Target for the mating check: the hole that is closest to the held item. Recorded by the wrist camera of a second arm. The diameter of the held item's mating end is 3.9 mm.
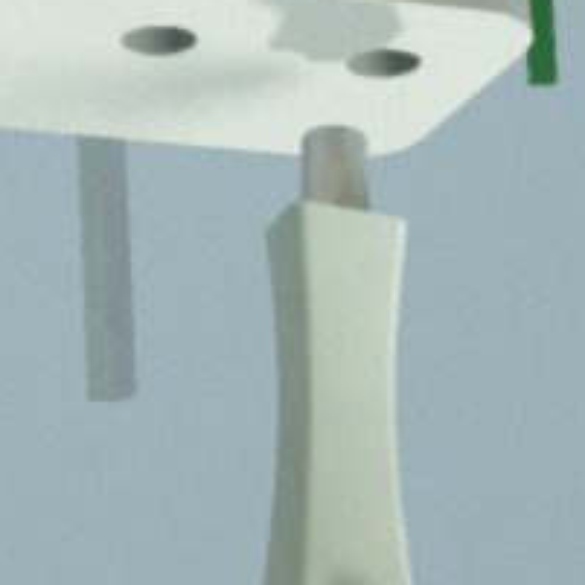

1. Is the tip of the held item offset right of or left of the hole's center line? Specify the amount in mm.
3 mm left
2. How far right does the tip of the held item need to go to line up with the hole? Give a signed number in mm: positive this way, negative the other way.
3
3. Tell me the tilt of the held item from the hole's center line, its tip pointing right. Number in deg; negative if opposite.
3
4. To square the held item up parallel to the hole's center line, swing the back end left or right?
right
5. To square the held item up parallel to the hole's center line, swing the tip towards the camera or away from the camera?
towards
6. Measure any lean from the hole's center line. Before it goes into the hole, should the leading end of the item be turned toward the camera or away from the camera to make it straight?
toward
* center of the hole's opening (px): (383, 65)
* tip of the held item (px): (334, 139)
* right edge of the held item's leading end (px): (368, 138)
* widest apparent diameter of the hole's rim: 75 px
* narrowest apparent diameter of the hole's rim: 28 px
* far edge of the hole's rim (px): (383, 79)
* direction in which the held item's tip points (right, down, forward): [0.07, -0.84, 0.54]
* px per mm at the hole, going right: 16.9
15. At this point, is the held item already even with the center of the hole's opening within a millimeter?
no
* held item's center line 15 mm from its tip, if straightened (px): (352, 393)
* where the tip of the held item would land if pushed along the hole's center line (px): (329, 60)
